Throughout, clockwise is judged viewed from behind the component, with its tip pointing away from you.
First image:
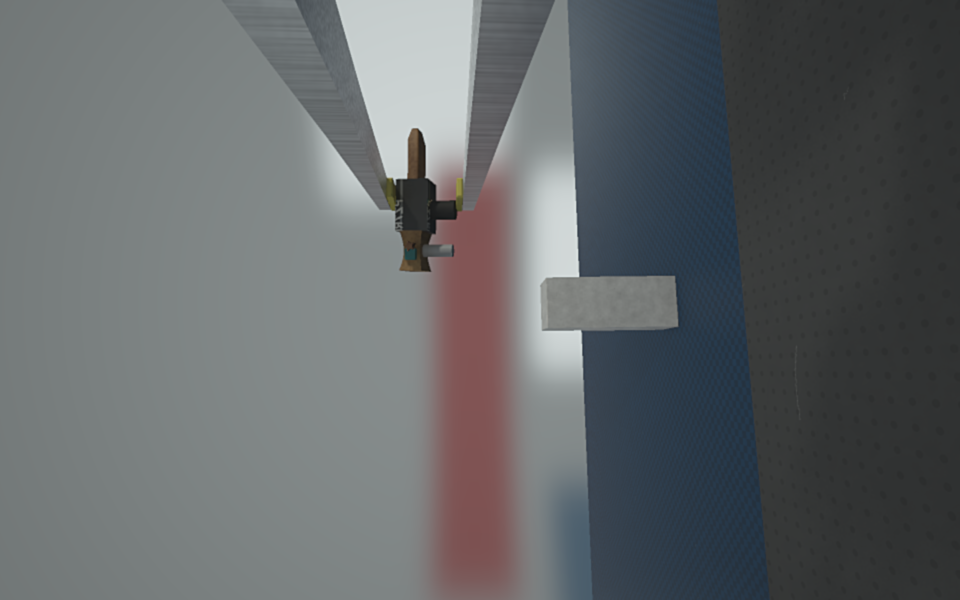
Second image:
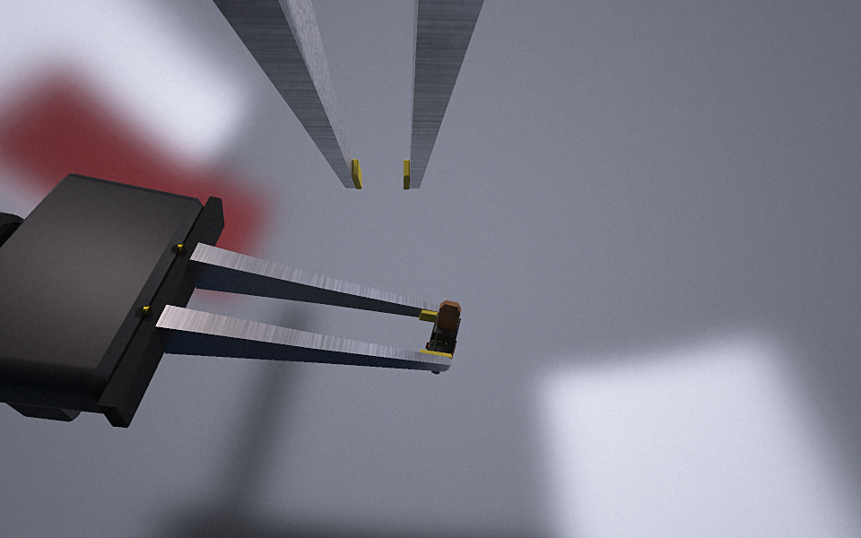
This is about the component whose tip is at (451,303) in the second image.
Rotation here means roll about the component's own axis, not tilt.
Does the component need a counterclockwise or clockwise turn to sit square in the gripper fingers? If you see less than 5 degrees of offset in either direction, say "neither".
Clockwise
